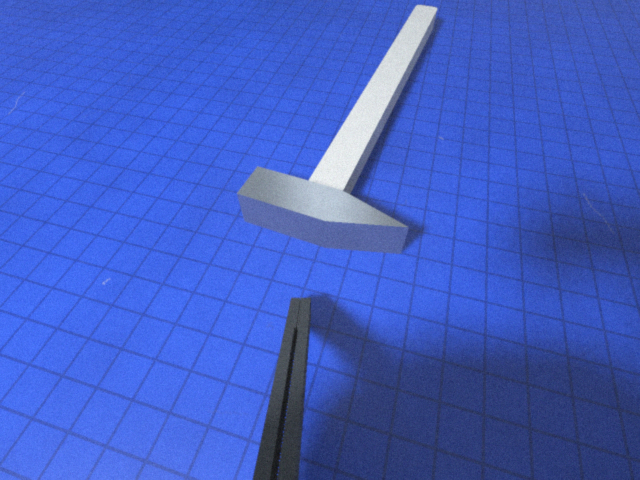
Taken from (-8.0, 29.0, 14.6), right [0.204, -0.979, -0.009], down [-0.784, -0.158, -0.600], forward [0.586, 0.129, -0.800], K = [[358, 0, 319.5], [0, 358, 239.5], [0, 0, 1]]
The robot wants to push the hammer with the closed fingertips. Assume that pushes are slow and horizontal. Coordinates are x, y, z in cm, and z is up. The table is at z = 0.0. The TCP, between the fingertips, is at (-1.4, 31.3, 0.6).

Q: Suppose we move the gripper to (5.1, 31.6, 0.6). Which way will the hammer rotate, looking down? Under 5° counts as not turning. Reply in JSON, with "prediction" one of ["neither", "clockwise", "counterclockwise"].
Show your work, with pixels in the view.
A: The push goes from (301, 307) to (324, 197).
In the view, it goes mostly up.
The center of mass is at (325, 183). Projected to the push's height, it's at (325, 189).
The push's line passes through the center of mass.
Pushing up, through the center of mass, slides it with almost no turn.
Answer: {"prediction": "neither"}

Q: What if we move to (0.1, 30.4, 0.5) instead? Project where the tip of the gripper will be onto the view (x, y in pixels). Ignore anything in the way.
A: (328, 282)

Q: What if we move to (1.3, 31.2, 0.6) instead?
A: (316, 256)

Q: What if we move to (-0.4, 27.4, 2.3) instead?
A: (401, 281)

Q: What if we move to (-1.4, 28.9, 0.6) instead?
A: (356, 318)

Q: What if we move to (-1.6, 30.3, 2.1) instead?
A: (322, 298)

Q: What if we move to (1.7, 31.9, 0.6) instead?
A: (304, 247)

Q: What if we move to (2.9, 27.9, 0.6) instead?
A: (389, 240)
